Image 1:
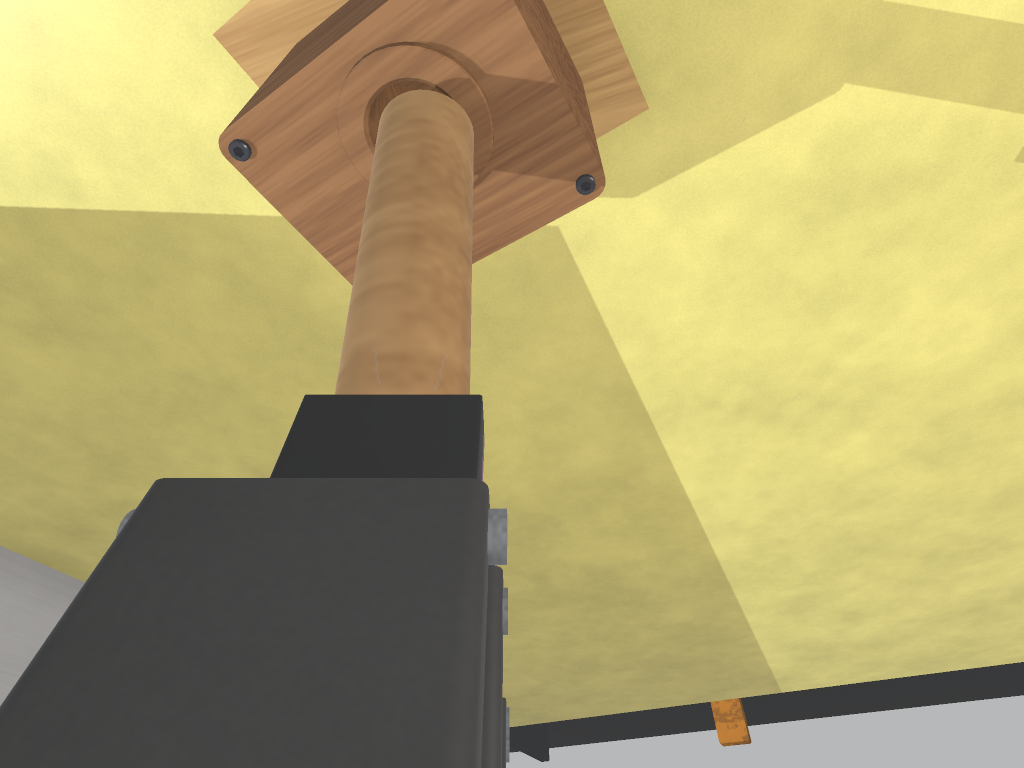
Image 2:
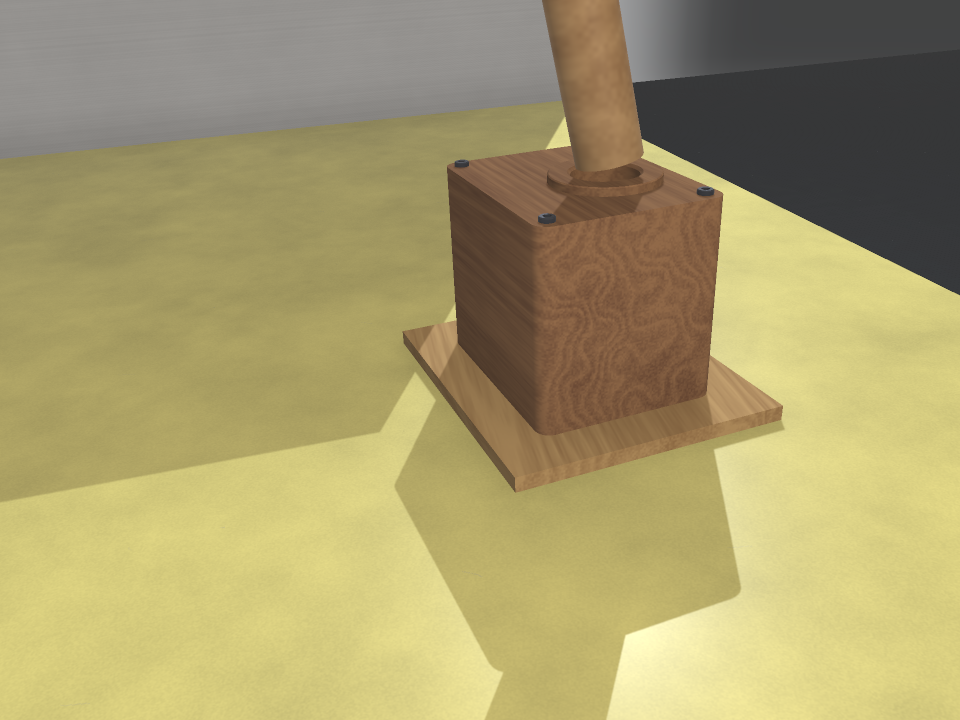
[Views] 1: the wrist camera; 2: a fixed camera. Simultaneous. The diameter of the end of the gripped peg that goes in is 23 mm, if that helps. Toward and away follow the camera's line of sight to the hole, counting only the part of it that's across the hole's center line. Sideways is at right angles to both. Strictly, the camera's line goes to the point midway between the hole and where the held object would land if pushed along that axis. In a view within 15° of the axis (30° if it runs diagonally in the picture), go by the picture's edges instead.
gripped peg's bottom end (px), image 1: (427, 135)
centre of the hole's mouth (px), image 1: (415, 132)
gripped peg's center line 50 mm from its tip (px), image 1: (413, 289)
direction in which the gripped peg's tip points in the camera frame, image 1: [-0.03, -0.84, 0.54]
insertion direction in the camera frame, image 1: [0.00, -0.72, 0.69]
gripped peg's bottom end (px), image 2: (609, 159)
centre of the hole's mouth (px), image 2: (605, 171)
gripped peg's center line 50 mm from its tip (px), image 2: (580, 2)
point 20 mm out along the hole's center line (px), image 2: (606, 111)
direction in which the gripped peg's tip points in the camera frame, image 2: [0.24, 0.87, 0.44]
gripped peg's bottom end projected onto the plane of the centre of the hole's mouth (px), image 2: (608, 173)
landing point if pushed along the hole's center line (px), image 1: (429, 126)
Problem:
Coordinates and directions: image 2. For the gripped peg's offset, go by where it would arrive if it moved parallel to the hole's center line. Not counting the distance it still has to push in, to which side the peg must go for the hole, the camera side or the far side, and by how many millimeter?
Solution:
To the far side, 3.6 mm.
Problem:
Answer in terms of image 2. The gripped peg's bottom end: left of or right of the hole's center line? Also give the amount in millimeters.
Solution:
right, 1.3 mm
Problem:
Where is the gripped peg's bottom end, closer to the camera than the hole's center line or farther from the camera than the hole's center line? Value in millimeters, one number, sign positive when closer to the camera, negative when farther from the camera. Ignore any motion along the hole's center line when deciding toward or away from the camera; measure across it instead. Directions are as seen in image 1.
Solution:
2.6
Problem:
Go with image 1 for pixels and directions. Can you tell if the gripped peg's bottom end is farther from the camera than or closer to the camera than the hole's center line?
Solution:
closer
